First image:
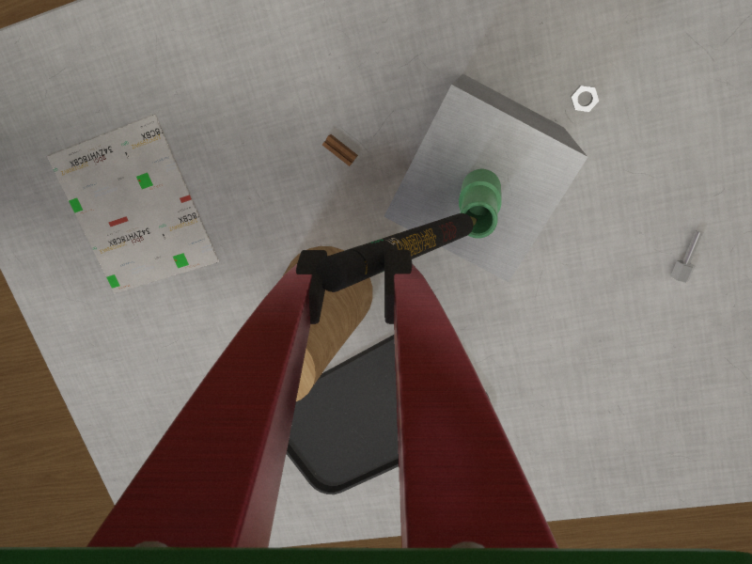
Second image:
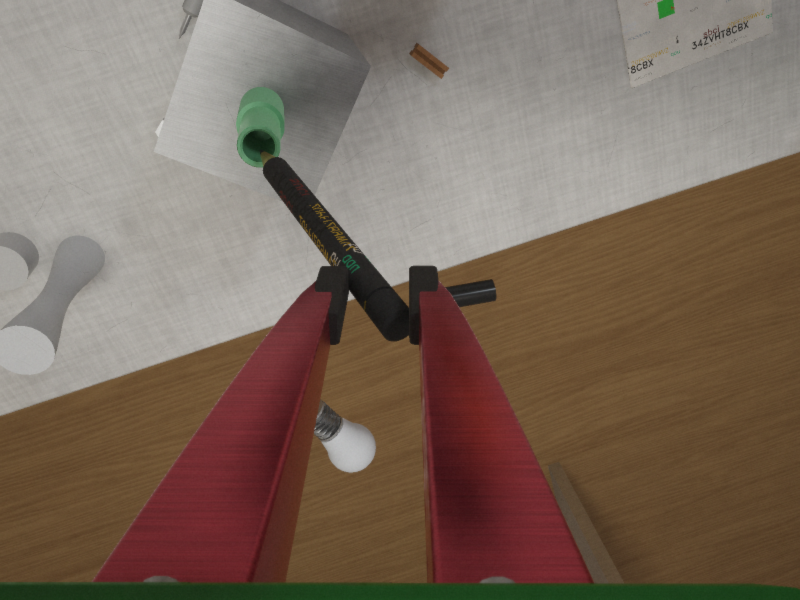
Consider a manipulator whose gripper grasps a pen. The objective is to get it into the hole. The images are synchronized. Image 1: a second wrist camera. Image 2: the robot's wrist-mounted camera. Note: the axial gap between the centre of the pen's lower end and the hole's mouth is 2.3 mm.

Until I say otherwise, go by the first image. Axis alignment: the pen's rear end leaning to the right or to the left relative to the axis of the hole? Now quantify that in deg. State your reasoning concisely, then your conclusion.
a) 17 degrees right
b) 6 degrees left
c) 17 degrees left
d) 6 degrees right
Leading end at (476, 219)
50 mm back along its center line: (435, 235)
If it were straight, that would be at (472, 253)
The difference has a component of 38.8 px to the left
At about 2.65 px/mm, that's 38.8 / 2.65 = 14.6 mm
Its rear end leans asin(14.6 / 50) = 17° that way, so its leading end points to the right
=> c
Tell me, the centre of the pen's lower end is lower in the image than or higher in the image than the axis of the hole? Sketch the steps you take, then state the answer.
Leading end at (476, 219), hole at (478, 220)
Gap along the axis ≈ 2.3 mm
Pushed straight in, it lands at (476, 218)
Its miss has a component of 2.0 px toward the top of the picture
Scale that way ≈ 2.14 px/mm
Offset = 2.0 / 2.14 = 0.9 mm
=> Higher
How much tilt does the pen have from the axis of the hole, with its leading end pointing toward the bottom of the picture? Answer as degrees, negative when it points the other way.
7
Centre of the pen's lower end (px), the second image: (260, 150)
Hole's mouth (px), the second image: (258, 146)
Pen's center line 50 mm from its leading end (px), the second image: (302, 203)
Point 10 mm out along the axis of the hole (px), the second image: (258, 153)
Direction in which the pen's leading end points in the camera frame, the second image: [-0.44, -0.53, 0.73]
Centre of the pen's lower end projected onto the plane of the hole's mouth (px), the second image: (260, 149)
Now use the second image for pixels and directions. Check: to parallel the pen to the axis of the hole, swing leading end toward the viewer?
No
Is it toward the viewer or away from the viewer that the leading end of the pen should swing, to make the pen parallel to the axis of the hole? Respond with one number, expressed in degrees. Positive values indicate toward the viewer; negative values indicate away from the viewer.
-4
